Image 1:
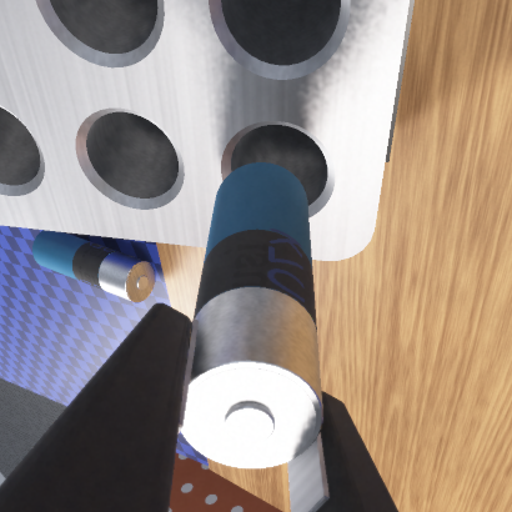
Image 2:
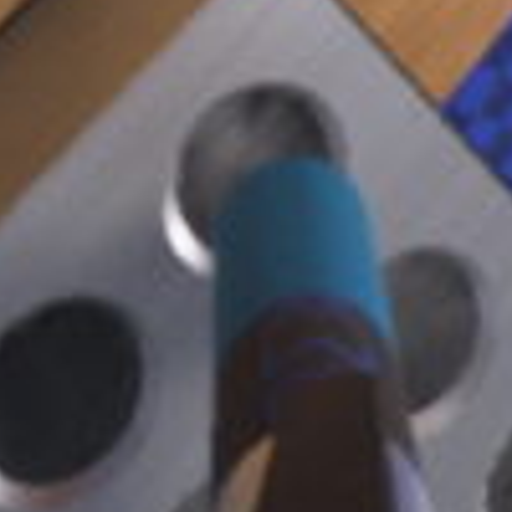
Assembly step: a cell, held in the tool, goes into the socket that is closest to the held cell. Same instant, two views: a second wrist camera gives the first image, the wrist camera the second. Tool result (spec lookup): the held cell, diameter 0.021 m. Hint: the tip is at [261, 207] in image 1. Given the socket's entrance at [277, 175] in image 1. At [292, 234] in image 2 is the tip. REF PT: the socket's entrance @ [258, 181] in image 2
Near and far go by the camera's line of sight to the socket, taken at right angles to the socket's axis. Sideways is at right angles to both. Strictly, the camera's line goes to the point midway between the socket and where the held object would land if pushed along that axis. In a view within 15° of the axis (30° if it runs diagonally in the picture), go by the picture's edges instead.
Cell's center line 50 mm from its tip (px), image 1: [254, 338]
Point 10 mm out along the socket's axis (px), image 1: [269, 201]
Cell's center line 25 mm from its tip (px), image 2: [303, 356]
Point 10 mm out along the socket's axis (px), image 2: [279, 216]
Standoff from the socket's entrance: 12.9 mm
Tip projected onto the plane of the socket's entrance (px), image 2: [264, 188]
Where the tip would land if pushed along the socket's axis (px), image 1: [271, 175]

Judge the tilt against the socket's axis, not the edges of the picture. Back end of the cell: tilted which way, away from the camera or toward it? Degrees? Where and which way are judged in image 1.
Toward the camera, 14°

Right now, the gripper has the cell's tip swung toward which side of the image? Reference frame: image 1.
Left

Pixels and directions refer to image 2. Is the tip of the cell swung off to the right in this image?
Yes.

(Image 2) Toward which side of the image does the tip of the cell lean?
Right
